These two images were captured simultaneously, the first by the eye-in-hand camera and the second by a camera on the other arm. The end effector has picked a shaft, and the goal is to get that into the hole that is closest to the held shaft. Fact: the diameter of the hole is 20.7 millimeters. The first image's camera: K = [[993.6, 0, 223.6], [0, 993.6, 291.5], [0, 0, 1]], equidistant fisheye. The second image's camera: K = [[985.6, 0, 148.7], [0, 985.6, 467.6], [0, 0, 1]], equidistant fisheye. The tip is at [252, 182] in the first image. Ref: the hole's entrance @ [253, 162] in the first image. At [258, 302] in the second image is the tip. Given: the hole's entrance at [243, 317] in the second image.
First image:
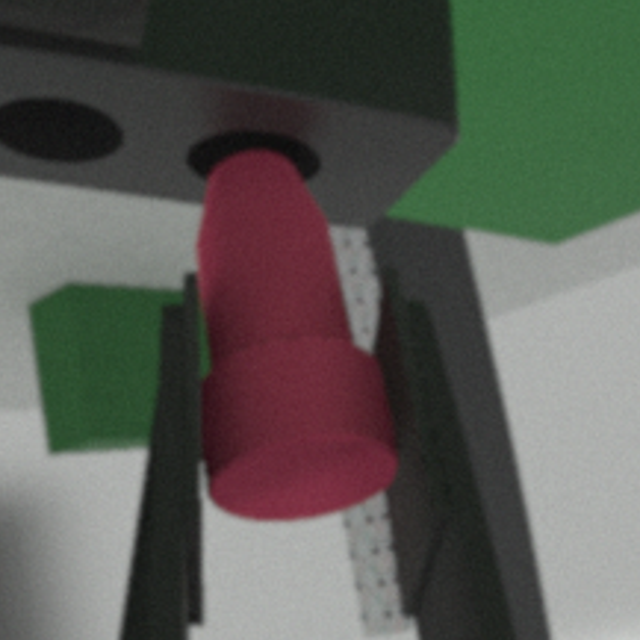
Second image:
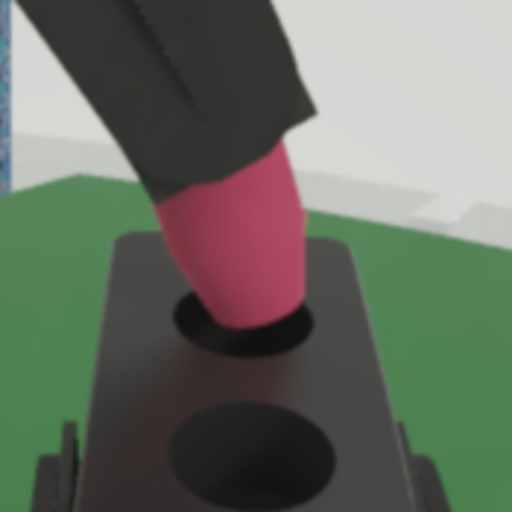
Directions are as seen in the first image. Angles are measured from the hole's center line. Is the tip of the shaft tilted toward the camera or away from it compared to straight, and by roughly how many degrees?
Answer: Away from the camera, 17°
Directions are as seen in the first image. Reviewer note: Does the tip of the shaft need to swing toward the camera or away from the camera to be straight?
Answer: The tip needs to swing 17° toward the camera.
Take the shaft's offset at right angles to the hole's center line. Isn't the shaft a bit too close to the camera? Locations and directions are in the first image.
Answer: No
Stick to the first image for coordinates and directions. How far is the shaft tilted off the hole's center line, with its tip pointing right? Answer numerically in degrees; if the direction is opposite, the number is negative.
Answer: -9
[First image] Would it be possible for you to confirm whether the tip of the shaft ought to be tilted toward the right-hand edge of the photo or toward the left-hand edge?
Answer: It ought to be tilted toward the right-hand edge.
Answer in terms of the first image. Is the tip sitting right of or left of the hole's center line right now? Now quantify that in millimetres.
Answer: 0.0 mm
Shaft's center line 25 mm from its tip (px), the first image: [275, 316]
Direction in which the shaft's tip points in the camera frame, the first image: [-0.11, -0.80, 0.58]
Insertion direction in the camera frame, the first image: [0.05, -0.94, 0.33]
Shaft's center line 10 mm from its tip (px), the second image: [239, 241]
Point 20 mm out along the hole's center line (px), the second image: [251, 194]
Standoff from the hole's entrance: 2.3 mm
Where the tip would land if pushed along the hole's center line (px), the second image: [257, 315]
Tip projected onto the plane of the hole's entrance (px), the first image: [253, 168]
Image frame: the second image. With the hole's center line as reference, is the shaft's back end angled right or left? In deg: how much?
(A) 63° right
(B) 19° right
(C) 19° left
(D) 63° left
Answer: C
